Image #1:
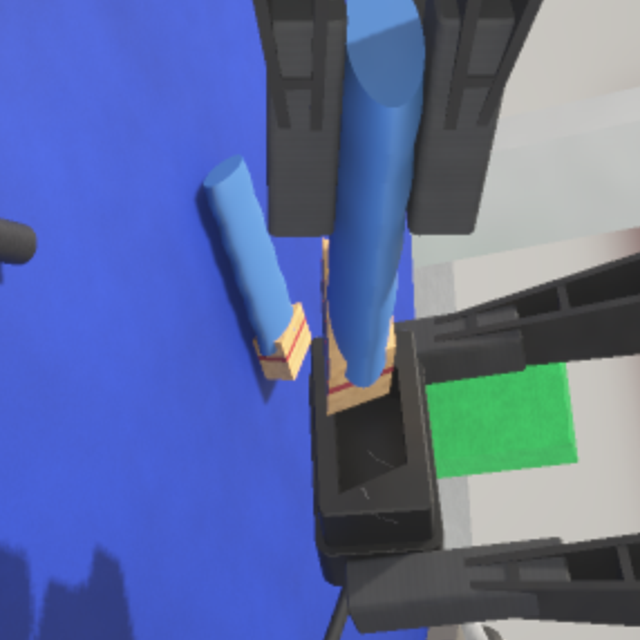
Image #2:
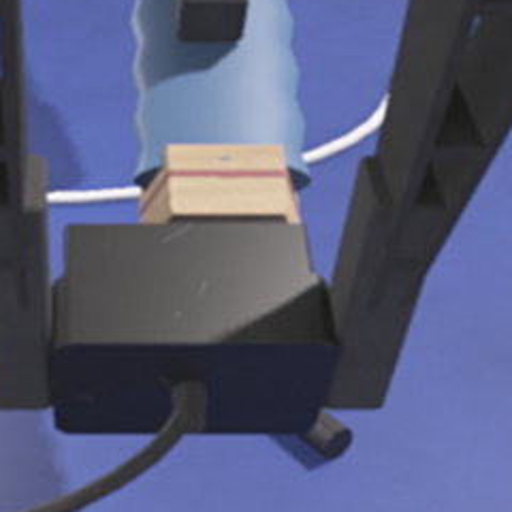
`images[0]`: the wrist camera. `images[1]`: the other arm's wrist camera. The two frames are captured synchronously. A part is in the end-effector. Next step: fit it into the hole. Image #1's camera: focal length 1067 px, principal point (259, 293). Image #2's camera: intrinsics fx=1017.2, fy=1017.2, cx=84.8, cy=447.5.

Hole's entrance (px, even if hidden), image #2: (180, 265)
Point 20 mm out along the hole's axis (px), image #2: (174, 175)
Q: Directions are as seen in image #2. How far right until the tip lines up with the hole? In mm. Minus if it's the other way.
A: -7.3
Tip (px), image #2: (225, 233)
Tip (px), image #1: (353, 351)
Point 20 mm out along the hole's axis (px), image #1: (360, 346)
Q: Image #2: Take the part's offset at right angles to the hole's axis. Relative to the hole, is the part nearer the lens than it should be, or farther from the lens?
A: Farther
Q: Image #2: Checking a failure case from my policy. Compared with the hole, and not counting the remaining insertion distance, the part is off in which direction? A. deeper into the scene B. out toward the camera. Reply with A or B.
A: A
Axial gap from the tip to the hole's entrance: 8.3 mm
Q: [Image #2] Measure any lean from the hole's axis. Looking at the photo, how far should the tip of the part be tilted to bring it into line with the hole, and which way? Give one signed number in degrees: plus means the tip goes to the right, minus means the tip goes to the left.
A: 1.6°
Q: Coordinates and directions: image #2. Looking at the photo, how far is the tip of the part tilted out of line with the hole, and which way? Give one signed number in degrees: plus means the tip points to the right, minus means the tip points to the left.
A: -1.6°
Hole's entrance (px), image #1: (368, 416)
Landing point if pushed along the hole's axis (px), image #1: (357, 379)
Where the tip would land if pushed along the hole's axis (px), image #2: (229, 271)
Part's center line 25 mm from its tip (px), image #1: (363, 251)
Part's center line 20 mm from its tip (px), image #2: (219, 136)
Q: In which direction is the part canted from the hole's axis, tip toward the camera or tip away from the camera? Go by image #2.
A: Away
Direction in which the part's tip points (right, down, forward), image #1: [0.01, 0.63, 0.77]
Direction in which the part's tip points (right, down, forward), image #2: [-0.01, 0.90, -0.44]
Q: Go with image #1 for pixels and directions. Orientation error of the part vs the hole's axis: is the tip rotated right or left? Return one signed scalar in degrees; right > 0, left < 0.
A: -7.4
